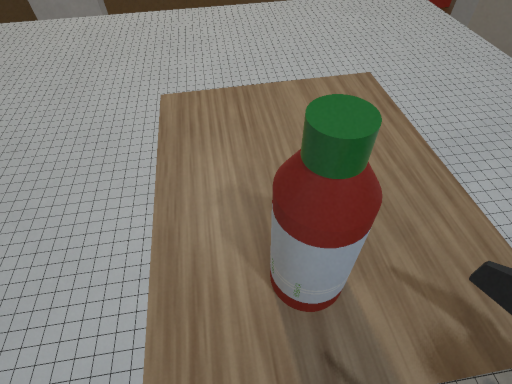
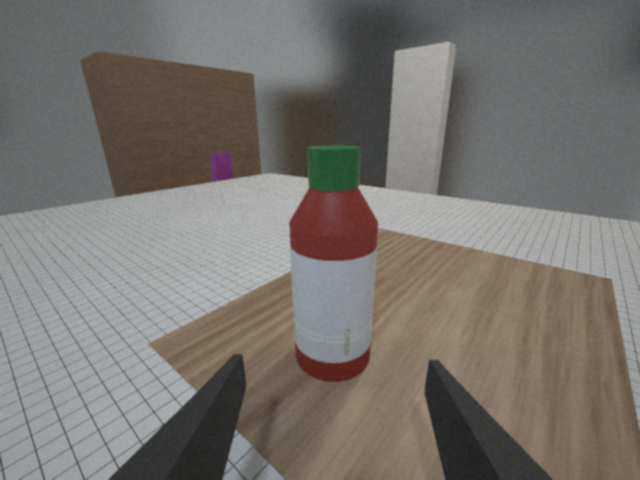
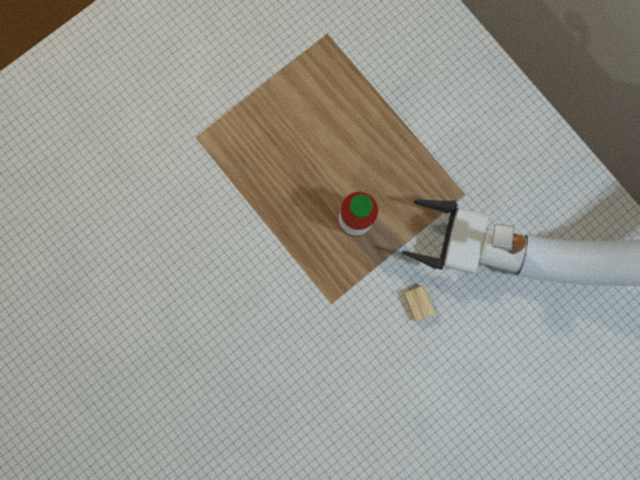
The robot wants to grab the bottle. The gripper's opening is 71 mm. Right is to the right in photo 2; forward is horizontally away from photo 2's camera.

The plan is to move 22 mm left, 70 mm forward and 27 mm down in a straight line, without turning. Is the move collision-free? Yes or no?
No
